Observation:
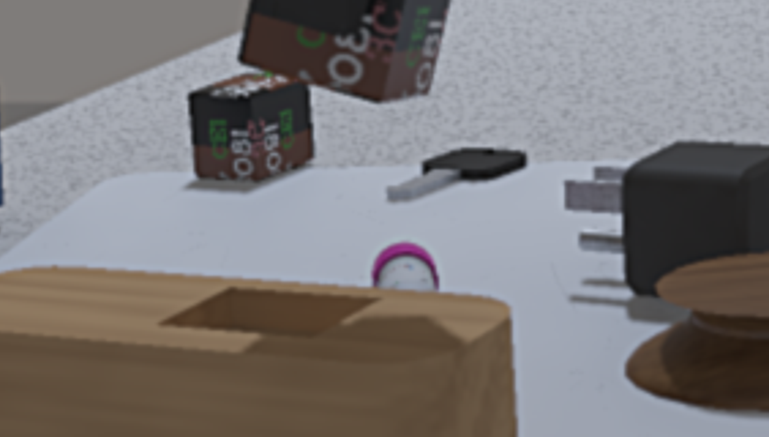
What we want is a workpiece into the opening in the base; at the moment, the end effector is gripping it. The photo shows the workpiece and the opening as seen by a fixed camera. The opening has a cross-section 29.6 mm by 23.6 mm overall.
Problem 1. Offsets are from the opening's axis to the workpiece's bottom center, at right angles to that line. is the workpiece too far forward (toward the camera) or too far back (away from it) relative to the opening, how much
too far back, 5 mm
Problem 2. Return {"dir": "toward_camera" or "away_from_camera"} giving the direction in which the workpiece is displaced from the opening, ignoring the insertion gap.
{"dir": "away_from_camera"}
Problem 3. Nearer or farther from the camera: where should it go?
nearer
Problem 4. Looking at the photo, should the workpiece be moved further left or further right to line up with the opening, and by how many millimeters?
Further left, 13 mm
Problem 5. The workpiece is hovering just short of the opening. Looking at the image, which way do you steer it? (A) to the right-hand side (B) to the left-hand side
B
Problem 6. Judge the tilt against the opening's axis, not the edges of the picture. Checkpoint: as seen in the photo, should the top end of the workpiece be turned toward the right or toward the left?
left
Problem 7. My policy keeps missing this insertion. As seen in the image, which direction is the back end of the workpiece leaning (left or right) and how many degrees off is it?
Right, 16.9 degrees
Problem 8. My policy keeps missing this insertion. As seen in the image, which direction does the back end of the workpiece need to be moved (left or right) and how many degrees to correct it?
Left, 16.9 degrees
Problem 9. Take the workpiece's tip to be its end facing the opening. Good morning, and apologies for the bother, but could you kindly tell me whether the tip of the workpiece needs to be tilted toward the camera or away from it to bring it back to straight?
Away
